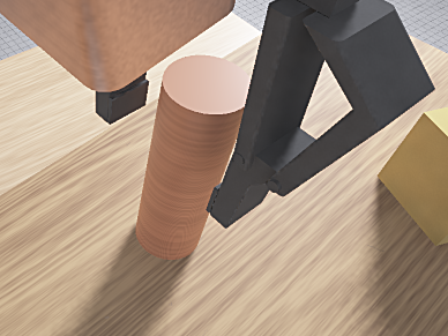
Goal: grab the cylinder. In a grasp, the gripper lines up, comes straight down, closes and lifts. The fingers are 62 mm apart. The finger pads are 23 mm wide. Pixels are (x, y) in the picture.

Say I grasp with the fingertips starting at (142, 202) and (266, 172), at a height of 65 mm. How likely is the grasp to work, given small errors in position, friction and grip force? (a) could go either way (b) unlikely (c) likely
a
